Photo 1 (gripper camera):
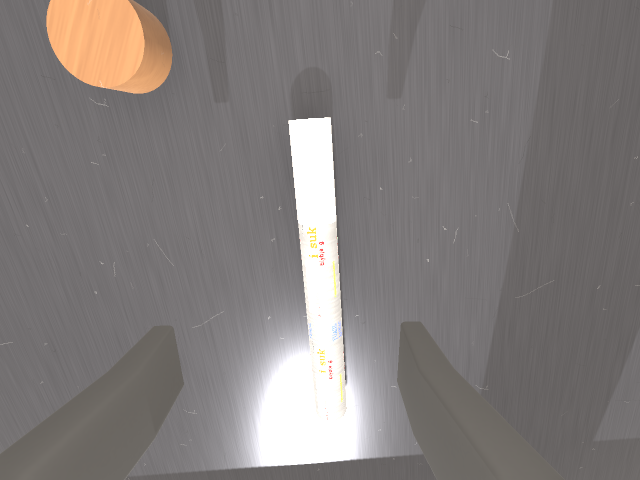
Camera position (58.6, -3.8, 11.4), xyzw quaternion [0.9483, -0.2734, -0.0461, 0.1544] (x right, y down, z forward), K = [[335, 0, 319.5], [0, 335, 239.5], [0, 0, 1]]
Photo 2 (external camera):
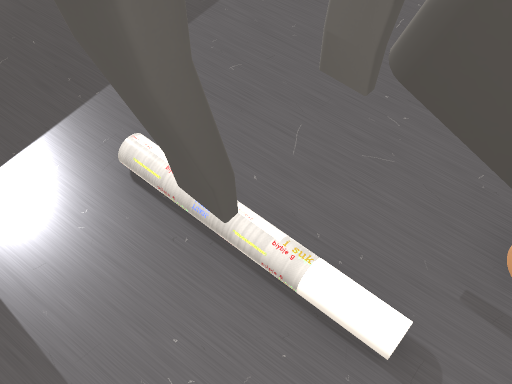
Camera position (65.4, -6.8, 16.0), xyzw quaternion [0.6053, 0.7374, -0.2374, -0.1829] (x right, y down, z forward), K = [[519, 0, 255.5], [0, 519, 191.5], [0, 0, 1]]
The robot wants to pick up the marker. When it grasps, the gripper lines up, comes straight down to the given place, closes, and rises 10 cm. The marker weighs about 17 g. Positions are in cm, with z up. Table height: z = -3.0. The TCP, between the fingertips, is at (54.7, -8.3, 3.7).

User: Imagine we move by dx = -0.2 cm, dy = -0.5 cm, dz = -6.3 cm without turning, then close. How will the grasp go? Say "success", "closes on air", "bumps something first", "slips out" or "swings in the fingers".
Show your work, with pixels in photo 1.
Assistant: Open fingertips: (237, 278) and (368, 276)
Their height above the table: 0.5 cm
Way in: clear.
The fingers overlap it by 1.2 cm from their tips.
Width at the pads: 1.5 cm
Once gripped, the pads press on it head-on.
Weight: about 17 g
Center of mass: (321, 284), 0.2 cm horizontally from the middle of where it's gripped
The pads can hold that.
Answer: success

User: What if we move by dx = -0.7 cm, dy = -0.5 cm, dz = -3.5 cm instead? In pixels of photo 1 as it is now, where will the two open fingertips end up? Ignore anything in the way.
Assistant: (209, 313) and (367, 311)
